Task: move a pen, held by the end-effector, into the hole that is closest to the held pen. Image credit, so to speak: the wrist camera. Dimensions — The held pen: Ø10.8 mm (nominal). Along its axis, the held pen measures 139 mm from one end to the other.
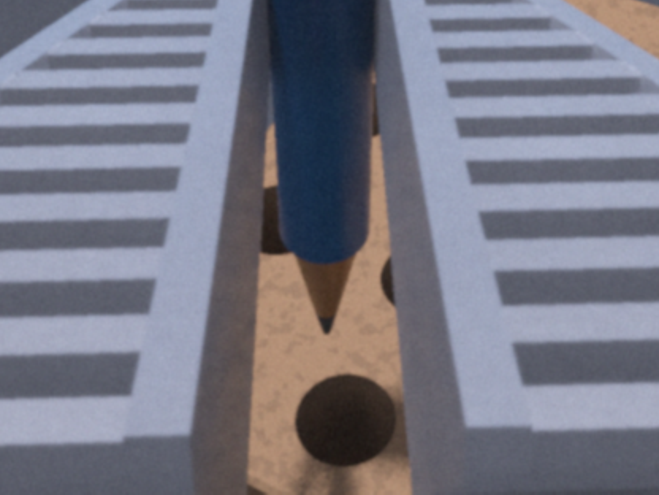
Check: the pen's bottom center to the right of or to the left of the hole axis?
Left
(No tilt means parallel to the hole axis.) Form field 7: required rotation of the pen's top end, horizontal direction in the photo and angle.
Left, 3°
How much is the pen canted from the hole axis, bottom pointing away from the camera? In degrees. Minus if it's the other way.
1
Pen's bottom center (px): (326, 331)
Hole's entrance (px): (345, 419)
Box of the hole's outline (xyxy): [295, 373, 396, 466]
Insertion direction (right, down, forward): [0.05, 0.72, 0.69]
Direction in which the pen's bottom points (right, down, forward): [-0.01, 0.72, 0.69]
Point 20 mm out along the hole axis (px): (336, 342)
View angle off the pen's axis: 33 degrees
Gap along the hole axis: 22.6 mm
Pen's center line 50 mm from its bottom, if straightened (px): (293, 64)
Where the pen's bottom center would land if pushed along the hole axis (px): (337, 418)
